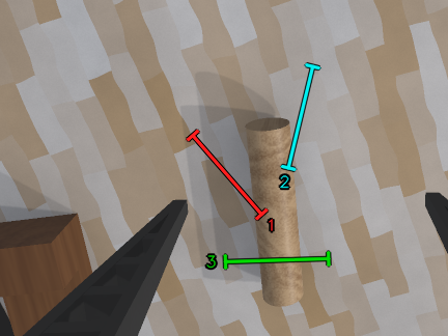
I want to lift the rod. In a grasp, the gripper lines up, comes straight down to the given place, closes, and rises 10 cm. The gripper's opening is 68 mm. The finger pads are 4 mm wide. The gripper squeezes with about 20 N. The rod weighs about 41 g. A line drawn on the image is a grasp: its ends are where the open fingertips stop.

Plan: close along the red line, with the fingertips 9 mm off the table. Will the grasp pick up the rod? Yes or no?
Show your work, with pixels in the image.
Open fingertips: (192, 135) and (261, 214)
Way in: a finger hits the rod at (266, 229).
Answer: No
